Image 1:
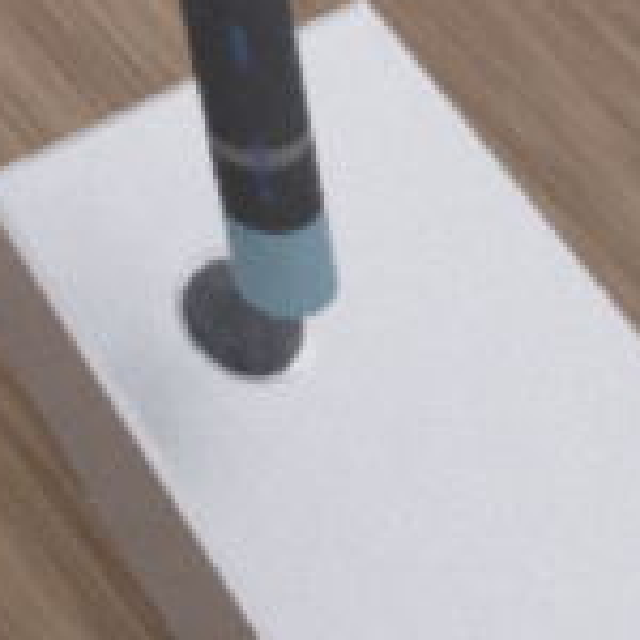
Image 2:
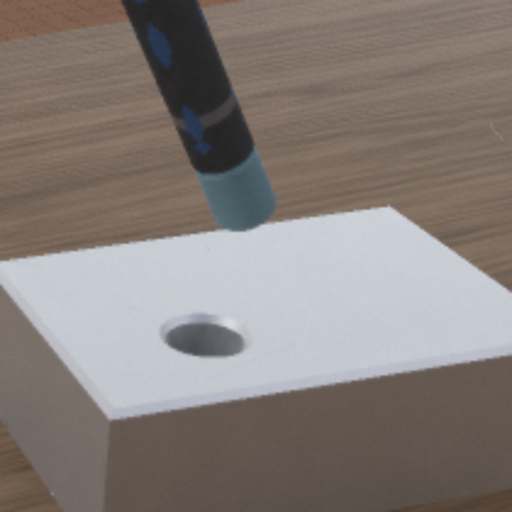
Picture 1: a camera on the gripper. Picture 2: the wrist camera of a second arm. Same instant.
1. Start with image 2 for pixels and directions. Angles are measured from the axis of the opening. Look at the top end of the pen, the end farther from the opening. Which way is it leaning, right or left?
Left
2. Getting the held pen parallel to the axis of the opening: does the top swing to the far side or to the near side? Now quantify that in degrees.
Far side, 17 degrees
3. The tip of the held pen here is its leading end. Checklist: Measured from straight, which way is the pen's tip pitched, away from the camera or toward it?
The tip is pitched 17° away from the camera.
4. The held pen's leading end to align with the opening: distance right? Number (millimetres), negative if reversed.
-4
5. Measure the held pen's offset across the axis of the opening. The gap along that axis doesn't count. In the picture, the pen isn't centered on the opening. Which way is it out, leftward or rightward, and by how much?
Rightward, 4 mm
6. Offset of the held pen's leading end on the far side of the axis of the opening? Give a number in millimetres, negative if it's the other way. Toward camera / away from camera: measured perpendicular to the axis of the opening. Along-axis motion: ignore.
-1
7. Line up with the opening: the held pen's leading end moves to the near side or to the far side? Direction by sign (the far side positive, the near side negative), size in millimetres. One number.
1
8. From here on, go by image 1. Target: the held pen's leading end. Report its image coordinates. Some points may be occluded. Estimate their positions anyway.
(287, 287)
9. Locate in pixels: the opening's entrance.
(245, 313)
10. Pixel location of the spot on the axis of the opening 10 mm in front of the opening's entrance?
(272, 277)
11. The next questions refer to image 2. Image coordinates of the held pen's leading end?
(248, 215)
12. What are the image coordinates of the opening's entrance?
(205, 335)
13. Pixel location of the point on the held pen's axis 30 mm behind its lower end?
(171, 30)
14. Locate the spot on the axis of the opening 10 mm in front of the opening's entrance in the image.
(213, 269)
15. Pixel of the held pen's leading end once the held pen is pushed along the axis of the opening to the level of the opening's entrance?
(233, 342)
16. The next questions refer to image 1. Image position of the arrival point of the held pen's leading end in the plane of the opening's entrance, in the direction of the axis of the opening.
(236, 353)
